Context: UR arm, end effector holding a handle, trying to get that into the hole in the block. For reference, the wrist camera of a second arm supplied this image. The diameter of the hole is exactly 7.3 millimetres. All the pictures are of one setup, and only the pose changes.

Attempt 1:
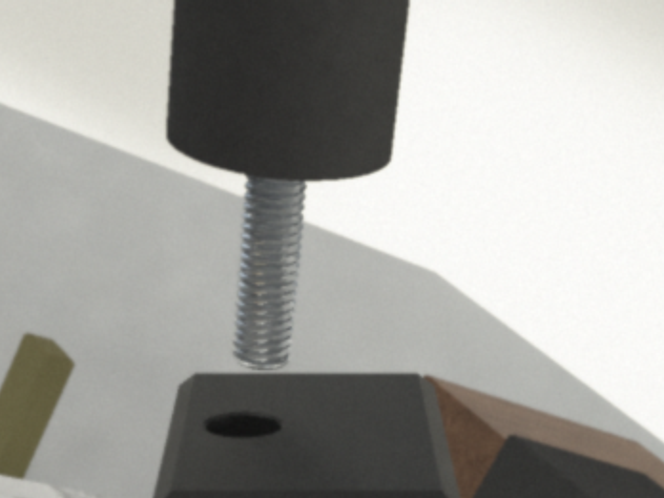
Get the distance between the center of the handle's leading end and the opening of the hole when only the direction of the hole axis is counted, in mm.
4 mm

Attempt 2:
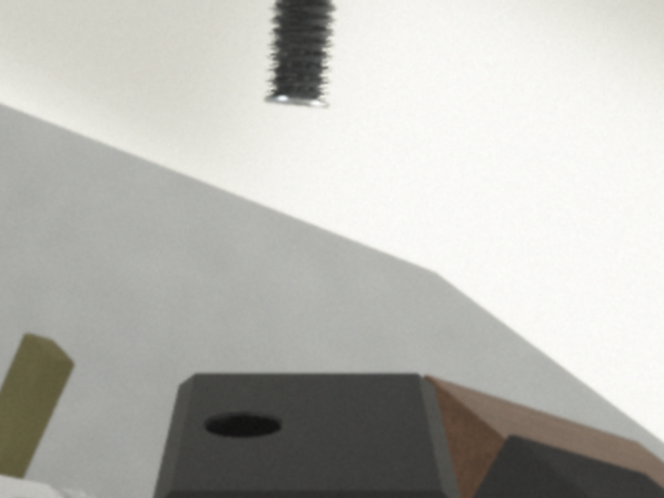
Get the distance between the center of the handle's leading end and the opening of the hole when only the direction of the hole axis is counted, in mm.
30 mm

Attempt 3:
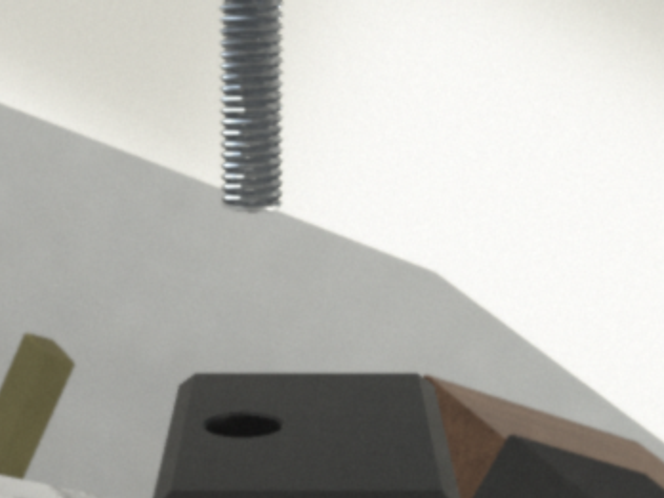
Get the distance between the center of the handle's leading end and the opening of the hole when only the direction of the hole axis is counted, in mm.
20 mm

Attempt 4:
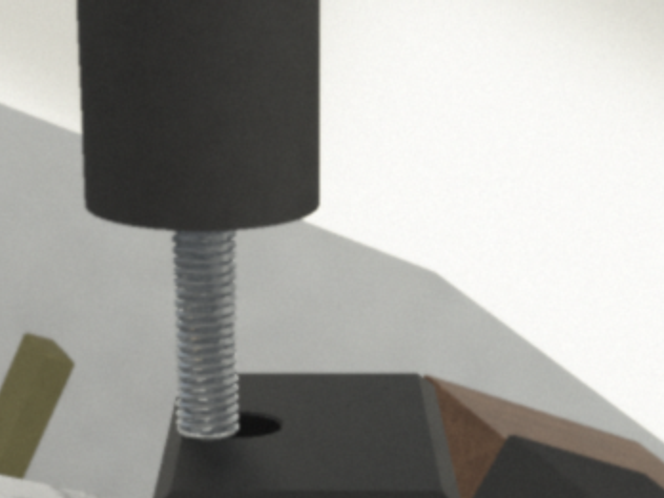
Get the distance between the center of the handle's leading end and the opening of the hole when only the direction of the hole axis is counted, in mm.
0 mm

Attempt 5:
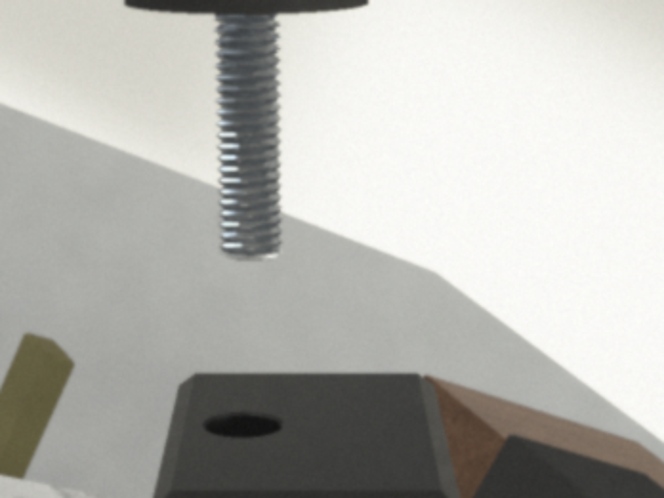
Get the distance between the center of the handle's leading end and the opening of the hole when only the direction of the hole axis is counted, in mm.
17 mm

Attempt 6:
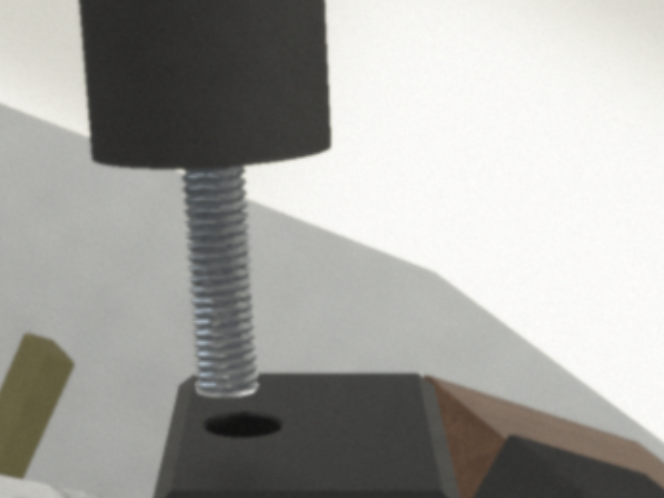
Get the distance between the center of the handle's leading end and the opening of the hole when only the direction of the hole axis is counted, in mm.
5 mm

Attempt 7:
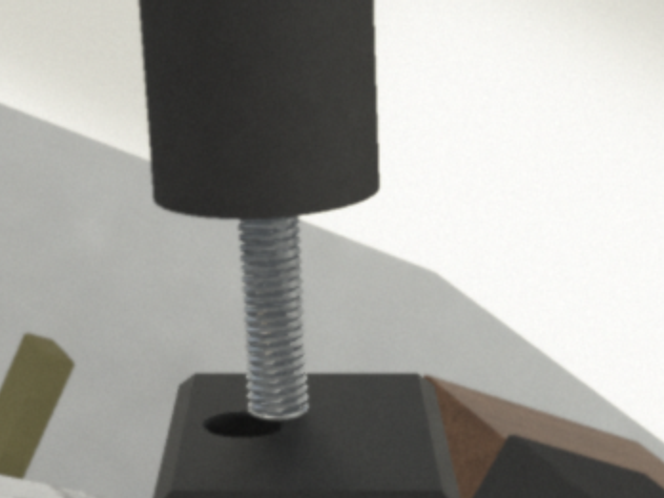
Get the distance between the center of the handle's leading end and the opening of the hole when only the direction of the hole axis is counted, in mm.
0 mm

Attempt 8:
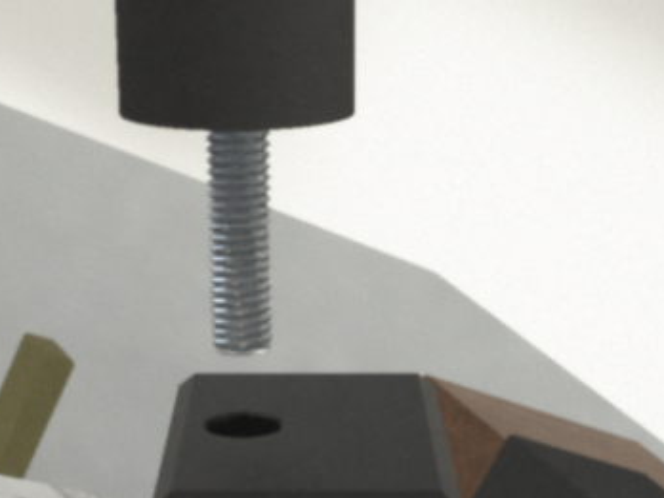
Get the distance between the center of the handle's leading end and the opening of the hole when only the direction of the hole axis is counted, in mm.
8 mm
